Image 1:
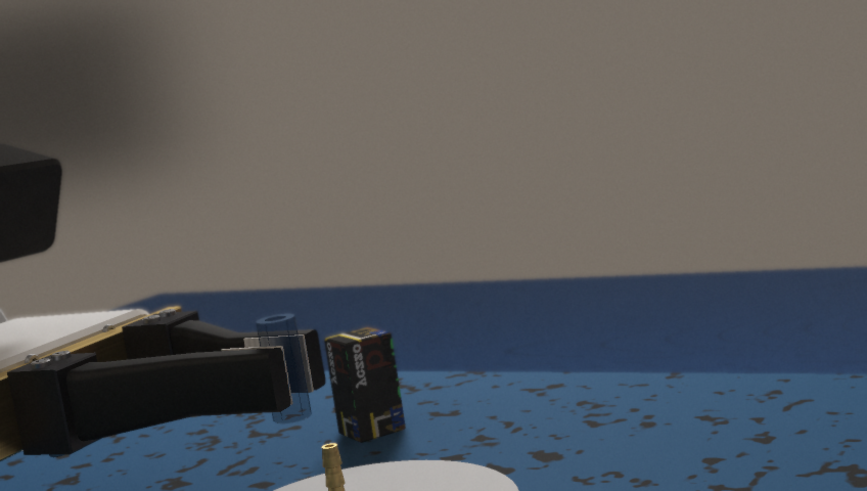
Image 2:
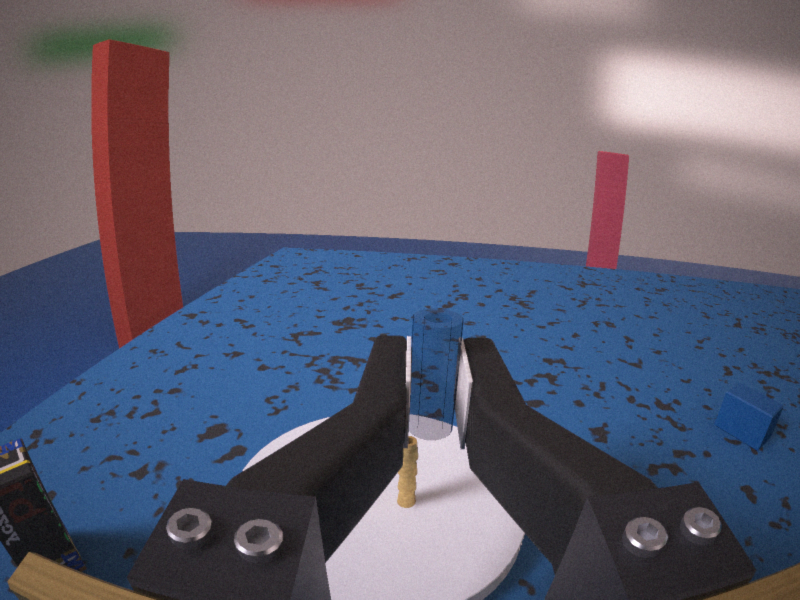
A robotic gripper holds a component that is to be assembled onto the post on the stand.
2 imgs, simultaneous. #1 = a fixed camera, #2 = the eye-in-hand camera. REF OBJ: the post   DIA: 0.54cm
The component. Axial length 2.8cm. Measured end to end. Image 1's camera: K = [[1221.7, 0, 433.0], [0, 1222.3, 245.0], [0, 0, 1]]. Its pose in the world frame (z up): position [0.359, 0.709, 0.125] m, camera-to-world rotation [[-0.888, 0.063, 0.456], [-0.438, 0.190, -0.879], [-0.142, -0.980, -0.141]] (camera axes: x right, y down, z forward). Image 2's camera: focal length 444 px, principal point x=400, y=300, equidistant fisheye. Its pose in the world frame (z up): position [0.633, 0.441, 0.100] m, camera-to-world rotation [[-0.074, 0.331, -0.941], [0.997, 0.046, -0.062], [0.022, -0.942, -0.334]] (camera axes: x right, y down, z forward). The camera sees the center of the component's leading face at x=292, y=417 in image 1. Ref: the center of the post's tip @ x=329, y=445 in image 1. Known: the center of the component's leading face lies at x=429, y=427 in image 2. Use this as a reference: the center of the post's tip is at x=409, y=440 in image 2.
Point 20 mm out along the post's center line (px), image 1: x=317, y=375
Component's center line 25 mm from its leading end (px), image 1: x=277, y=328
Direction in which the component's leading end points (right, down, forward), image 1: [0.15, 0.98, 0.15]
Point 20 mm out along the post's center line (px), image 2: x=411, y=373
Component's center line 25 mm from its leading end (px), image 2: x=437, y=330
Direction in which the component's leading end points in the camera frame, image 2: [-0.03, 0.94, 0.34]
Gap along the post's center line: 9.6 mm
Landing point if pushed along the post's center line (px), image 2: x=427, y=458
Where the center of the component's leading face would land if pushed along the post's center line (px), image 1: x=298, y=451

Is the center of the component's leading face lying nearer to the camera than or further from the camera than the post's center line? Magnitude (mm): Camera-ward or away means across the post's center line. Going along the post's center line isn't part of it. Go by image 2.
Nearer, 7.0 mm

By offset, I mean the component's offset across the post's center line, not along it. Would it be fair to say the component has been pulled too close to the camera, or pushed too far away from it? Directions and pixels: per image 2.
pulled
